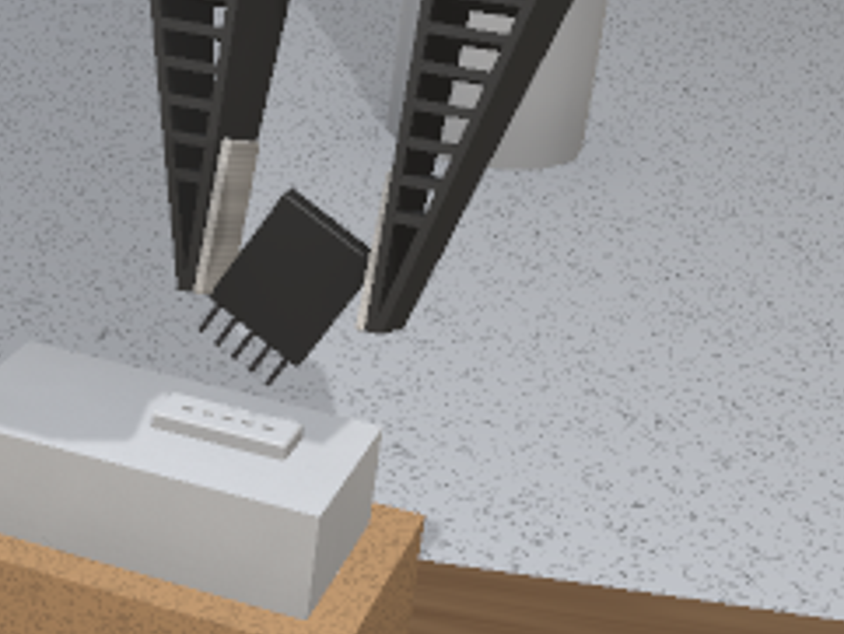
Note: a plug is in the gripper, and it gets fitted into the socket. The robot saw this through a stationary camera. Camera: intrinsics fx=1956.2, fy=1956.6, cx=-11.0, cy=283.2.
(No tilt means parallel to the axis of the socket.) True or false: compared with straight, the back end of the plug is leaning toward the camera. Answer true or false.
true
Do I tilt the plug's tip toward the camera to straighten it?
Yes.
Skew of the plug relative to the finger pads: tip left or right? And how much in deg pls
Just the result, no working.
left, 28 degrees
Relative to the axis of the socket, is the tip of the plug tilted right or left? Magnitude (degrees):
left, 28 degrees
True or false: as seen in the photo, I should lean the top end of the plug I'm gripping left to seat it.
True
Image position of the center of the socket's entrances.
(228, 417)
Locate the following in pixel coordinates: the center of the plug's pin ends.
(233, 357)
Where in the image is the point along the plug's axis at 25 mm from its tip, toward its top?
(320, 244)
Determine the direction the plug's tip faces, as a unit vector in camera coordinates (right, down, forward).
[-0.49, 0.73, 0.47]
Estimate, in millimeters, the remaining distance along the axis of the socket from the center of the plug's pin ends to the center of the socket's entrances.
11.0 mm
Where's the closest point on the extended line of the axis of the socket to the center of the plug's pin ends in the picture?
(234, 357)
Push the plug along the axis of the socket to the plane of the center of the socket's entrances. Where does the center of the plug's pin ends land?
(227, 417)
